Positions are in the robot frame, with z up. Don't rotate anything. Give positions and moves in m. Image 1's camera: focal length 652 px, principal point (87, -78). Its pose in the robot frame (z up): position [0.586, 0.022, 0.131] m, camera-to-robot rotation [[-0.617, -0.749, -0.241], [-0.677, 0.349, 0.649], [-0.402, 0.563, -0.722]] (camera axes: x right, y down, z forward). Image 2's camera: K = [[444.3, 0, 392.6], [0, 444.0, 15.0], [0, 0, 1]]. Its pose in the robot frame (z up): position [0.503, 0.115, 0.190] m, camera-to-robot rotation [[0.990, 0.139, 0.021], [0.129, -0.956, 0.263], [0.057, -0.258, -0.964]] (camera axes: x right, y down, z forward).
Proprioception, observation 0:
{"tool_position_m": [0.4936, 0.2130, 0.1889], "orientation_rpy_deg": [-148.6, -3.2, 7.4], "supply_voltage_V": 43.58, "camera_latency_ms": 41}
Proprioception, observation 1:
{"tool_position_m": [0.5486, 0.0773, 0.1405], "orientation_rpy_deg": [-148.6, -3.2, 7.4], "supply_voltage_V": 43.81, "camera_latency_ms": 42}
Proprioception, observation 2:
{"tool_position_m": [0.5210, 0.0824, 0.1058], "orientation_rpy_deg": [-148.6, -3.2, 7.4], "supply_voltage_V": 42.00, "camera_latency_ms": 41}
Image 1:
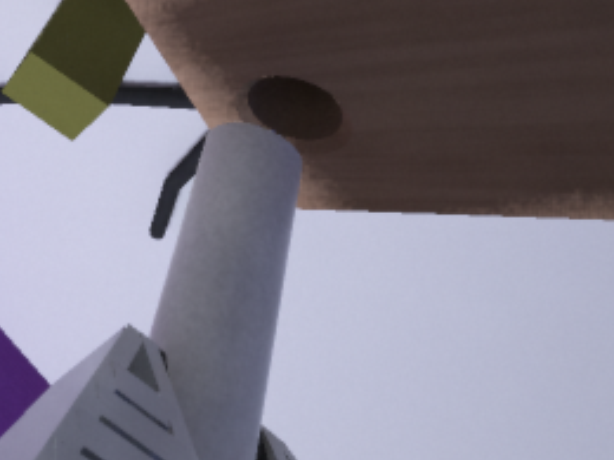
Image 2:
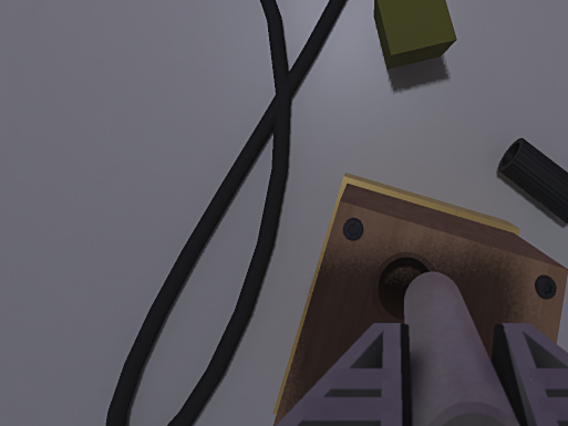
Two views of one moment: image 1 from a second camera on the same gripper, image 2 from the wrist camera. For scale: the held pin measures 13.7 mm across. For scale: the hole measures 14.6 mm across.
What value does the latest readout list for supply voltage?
42.00 V
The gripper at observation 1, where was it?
[0.5486, 0.0773, 0.1405]
